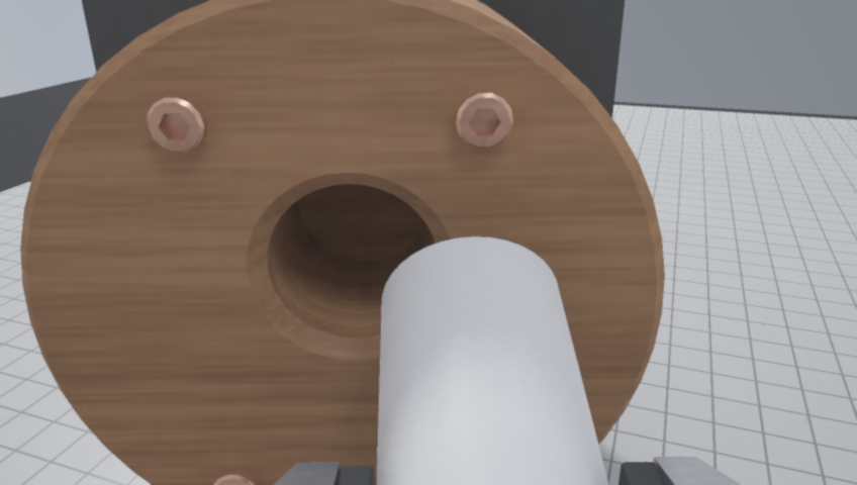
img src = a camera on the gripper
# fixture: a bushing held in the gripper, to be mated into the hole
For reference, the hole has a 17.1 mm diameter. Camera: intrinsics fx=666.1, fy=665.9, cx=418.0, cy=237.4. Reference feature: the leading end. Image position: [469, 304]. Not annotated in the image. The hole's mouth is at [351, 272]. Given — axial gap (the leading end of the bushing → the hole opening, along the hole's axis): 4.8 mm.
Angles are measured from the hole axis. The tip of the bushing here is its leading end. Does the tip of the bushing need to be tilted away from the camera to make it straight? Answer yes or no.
yes

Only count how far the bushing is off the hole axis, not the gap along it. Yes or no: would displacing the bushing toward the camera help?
Yes

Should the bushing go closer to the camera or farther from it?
Closer

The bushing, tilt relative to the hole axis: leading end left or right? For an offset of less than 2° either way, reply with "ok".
ok

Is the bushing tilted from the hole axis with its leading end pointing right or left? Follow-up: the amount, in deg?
Left, 1°

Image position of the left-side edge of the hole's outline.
[263, 271]

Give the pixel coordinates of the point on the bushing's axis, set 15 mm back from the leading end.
[486, 450]

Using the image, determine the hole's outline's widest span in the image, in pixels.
175 px

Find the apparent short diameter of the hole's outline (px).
155 px

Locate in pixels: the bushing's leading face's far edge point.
[463, 360]

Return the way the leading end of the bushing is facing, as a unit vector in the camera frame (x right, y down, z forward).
[-0.02, -0.65, 0.76]

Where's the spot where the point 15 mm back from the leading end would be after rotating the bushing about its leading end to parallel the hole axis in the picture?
[486, 408]

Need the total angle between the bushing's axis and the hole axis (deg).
17°
